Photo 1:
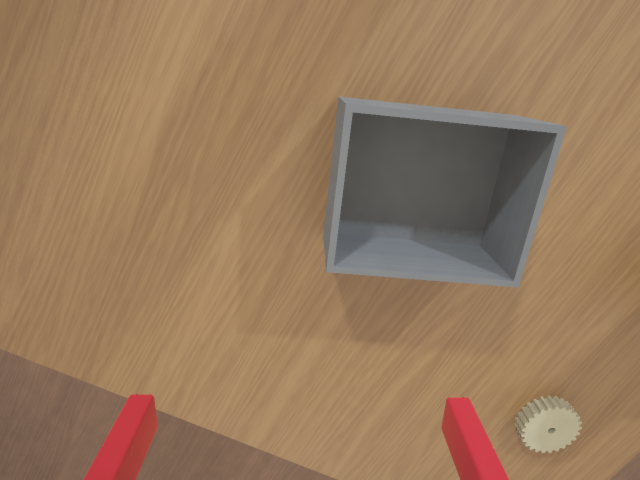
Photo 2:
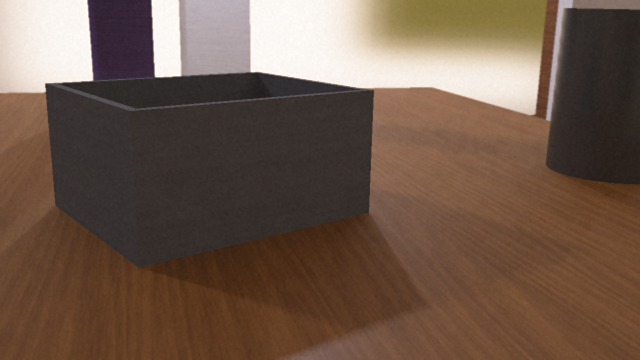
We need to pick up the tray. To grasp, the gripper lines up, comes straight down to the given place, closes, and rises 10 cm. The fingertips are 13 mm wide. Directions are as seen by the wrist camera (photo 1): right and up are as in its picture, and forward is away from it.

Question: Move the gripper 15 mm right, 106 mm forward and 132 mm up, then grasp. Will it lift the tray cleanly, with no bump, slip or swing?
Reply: No.
